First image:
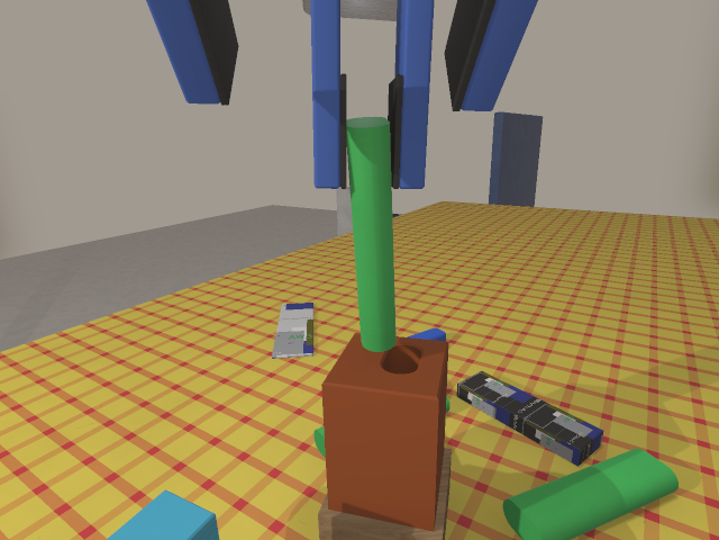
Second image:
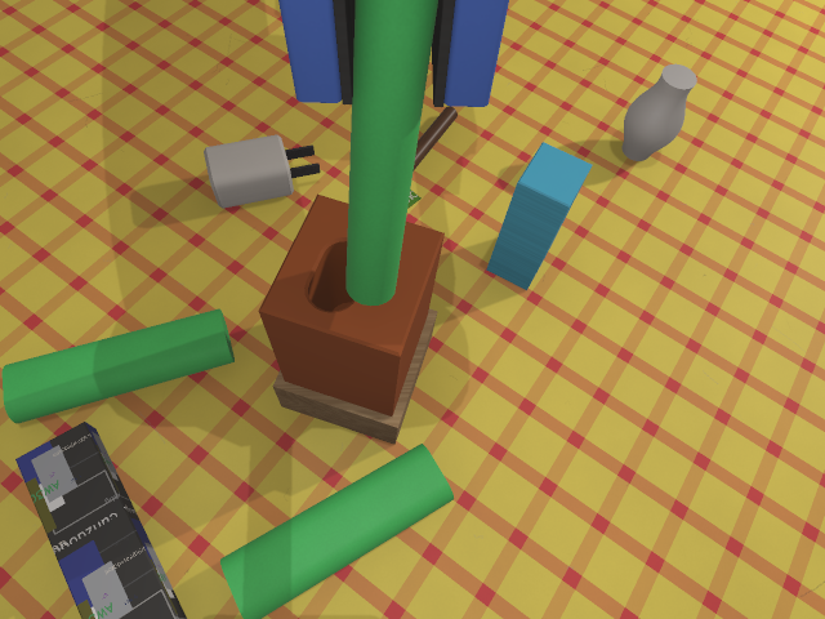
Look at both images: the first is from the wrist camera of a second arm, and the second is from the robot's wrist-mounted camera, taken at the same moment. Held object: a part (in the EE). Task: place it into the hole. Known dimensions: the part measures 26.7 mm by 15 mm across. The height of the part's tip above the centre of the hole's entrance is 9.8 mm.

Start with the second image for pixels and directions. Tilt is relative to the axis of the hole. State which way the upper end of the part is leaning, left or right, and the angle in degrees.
Right, 3 degrees
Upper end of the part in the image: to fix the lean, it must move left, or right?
left
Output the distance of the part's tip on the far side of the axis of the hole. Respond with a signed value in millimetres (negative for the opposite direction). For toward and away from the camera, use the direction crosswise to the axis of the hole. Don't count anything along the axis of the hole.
-5.2
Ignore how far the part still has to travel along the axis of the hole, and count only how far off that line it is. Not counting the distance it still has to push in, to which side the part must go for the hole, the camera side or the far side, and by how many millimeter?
To the far side, 5.2 mm.
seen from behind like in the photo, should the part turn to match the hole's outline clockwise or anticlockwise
clockwise
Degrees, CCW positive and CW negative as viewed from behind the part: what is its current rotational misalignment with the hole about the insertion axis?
18°
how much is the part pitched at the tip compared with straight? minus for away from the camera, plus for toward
+9°
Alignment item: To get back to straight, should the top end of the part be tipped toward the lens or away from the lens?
The top end should be tipped 9° toward the lens.
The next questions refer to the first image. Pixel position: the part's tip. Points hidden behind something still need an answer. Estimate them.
[377, 333]
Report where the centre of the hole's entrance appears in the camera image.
[402, 357]
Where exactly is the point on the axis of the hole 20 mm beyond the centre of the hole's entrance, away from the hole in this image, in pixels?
[402, 315]
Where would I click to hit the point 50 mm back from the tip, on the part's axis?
[372, 228]
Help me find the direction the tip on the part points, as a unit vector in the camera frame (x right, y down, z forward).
[0.06, 0.89, 0.44]
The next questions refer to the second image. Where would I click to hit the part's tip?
[371, 270]
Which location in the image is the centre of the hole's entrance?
[338, 273]
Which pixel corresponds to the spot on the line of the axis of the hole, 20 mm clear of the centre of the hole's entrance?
[335, 238]
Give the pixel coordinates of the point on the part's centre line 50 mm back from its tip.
[383, 134]
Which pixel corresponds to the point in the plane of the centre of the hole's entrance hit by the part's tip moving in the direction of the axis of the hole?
[371, 286]
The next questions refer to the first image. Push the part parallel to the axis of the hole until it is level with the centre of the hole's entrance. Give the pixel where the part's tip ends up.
[377, 353]
